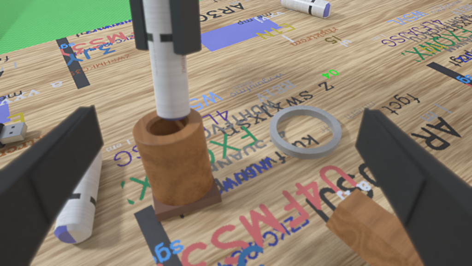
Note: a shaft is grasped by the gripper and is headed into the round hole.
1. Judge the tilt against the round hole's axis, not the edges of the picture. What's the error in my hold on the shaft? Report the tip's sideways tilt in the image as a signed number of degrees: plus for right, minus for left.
-7.4°
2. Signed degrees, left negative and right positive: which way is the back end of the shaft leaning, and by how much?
+7.4°
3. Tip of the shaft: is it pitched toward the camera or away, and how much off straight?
Toward, 7.3°
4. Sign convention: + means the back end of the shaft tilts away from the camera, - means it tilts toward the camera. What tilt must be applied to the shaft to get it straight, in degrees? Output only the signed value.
-7.3
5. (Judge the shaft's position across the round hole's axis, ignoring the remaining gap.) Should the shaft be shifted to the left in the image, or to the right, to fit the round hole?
It should be shifted to the left.
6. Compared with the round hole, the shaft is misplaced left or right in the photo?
Right
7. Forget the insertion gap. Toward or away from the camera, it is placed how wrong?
Too far away from the camera
